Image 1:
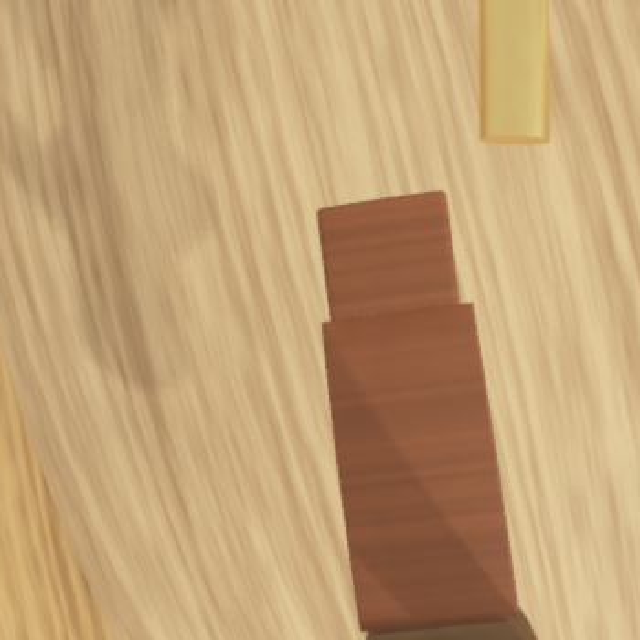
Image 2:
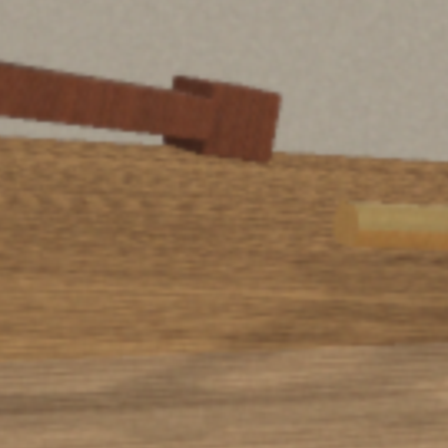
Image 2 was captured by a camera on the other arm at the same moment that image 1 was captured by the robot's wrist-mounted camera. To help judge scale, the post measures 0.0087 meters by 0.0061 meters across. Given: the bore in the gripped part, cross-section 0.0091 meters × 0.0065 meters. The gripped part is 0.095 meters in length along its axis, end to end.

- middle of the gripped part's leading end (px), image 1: (385, 206)
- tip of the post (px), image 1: (515, 140)
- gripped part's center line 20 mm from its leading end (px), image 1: (409, 393)
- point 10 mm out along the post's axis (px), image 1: (514, 219)
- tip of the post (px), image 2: (346, 224)
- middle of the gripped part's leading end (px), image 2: (255, 123)
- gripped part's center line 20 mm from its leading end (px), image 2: (133, 106)
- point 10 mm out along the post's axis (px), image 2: (281, 221)
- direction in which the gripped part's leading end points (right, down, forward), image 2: [0.88, 0.12, 0.47]
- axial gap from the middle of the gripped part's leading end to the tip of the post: 9 mm
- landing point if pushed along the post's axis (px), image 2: (313, 127)
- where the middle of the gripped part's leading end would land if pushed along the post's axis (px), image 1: (385, 121)
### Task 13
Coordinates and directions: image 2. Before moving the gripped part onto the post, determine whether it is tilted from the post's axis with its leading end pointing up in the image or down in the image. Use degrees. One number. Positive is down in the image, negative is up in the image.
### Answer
4
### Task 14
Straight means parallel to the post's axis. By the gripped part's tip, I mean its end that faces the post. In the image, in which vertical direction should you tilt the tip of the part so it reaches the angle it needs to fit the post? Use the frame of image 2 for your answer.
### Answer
Up
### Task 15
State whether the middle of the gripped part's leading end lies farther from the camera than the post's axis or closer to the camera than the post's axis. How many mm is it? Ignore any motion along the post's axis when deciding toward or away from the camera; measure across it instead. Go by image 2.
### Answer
13 mm farther
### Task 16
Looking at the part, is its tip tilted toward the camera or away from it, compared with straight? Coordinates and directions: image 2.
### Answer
away
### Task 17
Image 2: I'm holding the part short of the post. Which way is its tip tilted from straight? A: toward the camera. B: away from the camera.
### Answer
B
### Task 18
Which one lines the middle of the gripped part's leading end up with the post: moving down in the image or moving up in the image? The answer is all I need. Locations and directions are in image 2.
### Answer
down
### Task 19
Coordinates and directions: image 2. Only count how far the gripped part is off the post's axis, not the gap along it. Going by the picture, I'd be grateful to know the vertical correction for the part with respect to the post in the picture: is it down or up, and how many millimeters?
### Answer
Down, 14 mm
